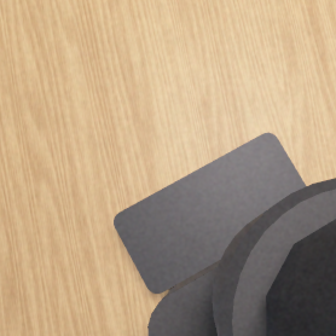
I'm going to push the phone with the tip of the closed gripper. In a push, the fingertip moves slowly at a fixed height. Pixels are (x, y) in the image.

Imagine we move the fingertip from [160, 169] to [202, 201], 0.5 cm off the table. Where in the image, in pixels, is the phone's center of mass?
[213, 211]

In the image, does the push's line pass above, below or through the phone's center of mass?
Through it

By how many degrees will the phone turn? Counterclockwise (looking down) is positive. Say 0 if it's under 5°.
0
